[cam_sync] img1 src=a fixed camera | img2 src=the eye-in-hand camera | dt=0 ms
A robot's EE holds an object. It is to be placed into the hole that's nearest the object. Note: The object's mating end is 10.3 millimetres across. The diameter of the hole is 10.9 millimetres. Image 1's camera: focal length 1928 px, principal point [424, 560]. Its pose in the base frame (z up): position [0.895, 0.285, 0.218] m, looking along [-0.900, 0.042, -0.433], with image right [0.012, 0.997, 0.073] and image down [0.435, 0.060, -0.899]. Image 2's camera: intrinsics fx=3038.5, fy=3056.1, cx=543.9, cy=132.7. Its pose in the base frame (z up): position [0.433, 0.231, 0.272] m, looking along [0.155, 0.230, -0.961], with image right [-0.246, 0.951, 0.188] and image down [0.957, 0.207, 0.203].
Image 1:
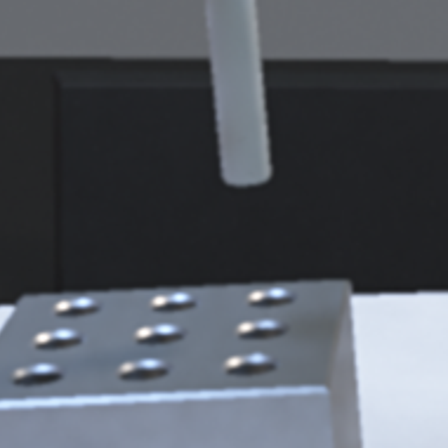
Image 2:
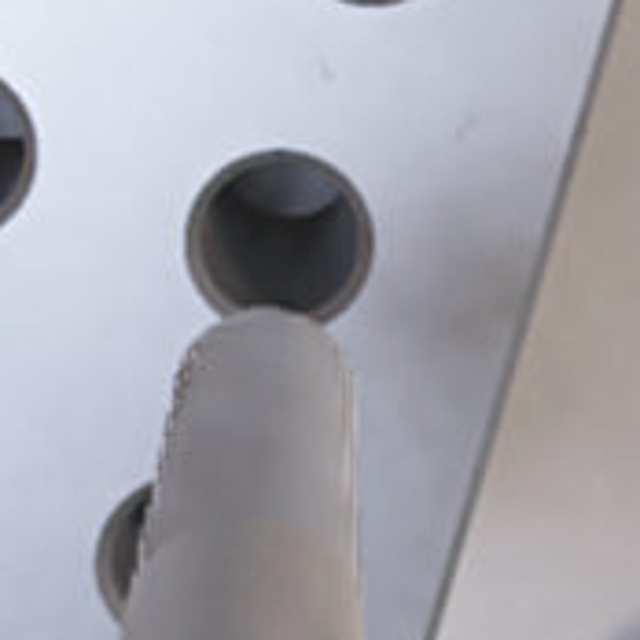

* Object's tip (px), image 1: [247, 179]
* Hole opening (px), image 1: [261, 330]
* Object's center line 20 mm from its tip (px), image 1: [238, 87]
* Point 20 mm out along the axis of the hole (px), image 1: [252, 245]
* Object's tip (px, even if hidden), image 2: [264, 394]
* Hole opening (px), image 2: [279, 243]
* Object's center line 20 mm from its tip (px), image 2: [255, 494]
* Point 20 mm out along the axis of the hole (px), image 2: [271, 310]
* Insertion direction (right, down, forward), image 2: [-0.06, -0.17, 0.98]
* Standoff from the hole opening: 35 mm
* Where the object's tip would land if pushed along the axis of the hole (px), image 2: [279, 261]
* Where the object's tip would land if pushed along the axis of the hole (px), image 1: [262, 332]
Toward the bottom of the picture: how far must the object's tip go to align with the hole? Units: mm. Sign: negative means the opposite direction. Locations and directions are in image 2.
-1
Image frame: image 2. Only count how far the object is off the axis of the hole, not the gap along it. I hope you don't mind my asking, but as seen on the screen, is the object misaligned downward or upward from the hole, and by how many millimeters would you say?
Downward, 1 mm
